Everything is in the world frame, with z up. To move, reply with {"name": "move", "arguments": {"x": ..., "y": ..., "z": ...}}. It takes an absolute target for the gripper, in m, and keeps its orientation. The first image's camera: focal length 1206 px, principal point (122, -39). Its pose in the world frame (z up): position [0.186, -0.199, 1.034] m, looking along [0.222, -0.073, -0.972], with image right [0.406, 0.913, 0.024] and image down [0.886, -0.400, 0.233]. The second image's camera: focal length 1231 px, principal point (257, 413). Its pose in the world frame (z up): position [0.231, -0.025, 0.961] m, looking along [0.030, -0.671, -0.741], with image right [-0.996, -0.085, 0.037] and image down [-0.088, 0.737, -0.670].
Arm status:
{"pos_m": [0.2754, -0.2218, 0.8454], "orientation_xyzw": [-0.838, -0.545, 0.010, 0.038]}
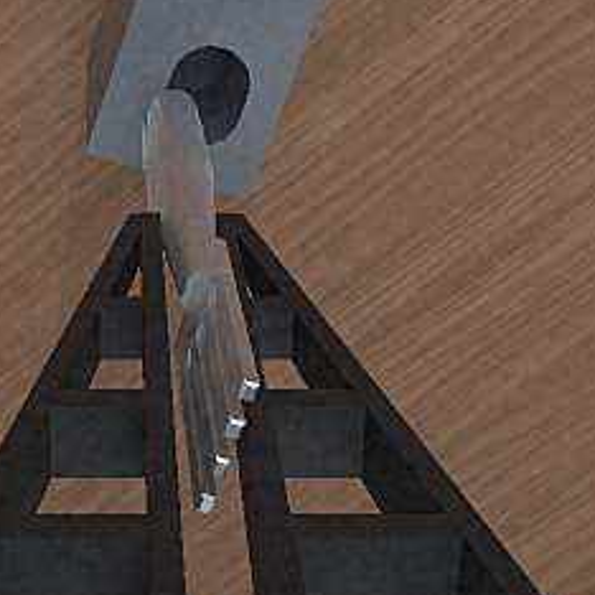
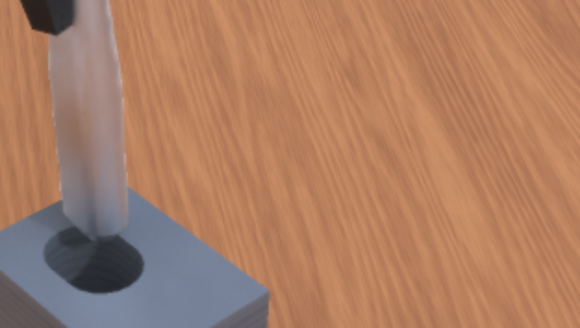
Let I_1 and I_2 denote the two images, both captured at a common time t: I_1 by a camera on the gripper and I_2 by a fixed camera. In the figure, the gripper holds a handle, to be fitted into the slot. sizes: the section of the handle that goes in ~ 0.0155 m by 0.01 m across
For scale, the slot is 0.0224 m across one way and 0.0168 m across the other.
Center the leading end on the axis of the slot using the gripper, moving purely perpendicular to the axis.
{"name": "move", "arguments": {"x": 0.2744, "y": -0.2127, "z": 0.8454}}
